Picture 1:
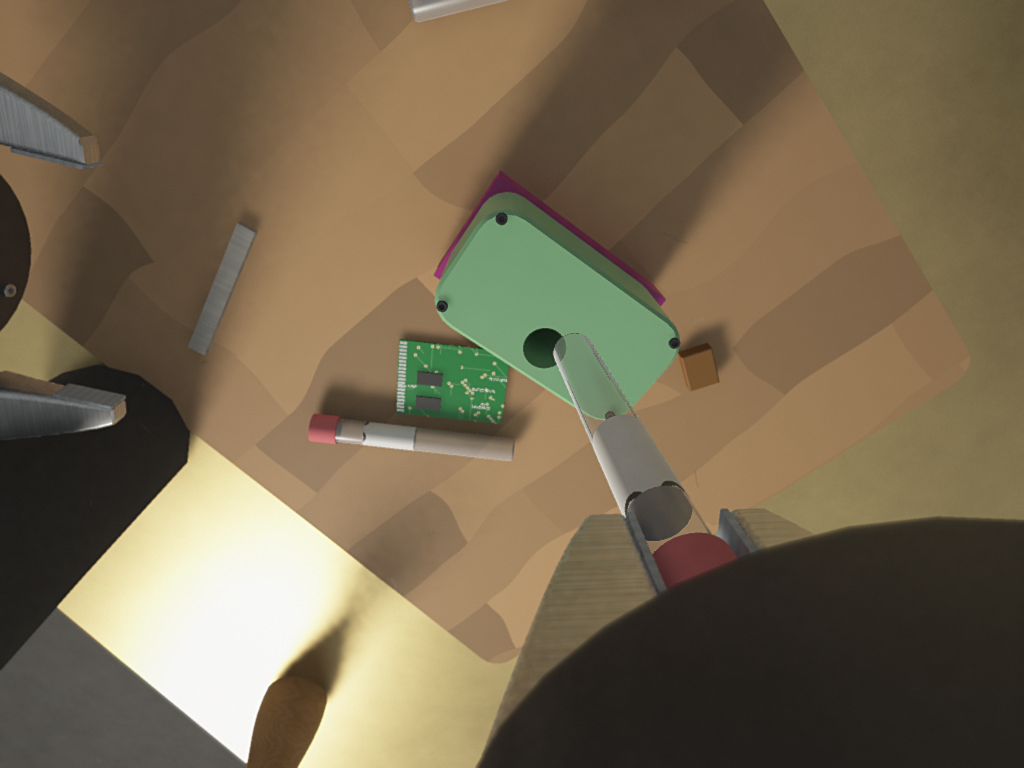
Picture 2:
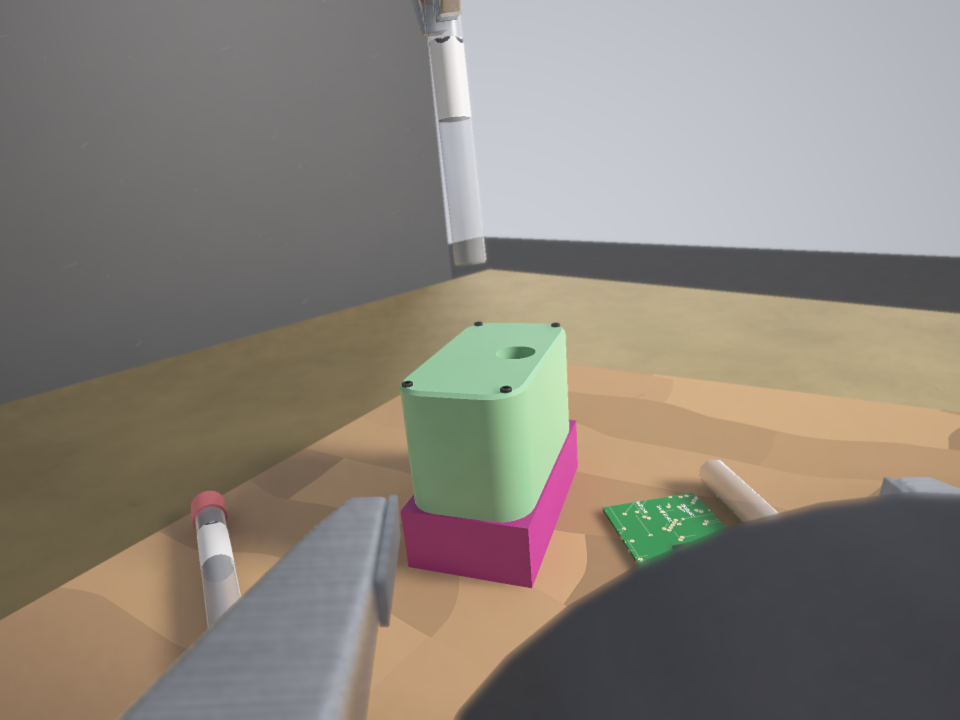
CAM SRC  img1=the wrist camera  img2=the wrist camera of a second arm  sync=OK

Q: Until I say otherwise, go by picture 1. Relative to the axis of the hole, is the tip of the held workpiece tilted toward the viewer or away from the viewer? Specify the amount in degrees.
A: toward, 1°

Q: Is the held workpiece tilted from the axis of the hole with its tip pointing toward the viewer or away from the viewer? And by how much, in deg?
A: toward, 1°

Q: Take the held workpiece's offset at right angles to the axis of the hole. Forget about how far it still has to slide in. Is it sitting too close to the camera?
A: Yes

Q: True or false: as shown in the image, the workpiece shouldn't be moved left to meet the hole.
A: False

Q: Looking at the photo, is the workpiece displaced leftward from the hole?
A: No

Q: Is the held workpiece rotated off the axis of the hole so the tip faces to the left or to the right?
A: left

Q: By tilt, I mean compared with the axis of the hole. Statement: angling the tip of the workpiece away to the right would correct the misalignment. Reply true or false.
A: true
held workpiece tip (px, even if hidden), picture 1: (572, 350)
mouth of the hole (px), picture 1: (544, 348)
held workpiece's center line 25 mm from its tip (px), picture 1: (591, 385)
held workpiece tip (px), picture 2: (470, 263)
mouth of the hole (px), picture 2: (515, 352)
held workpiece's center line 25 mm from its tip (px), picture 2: (463, 196)
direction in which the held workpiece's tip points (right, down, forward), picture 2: [0.11, 0.97, 0.23]
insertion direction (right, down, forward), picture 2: [0.09, 0.94, 0.32]
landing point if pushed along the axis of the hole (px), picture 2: (478, 353)
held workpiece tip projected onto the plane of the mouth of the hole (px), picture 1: (562, 312)

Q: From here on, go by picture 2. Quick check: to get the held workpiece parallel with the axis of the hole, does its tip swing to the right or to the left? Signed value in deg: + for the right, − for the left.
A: -1
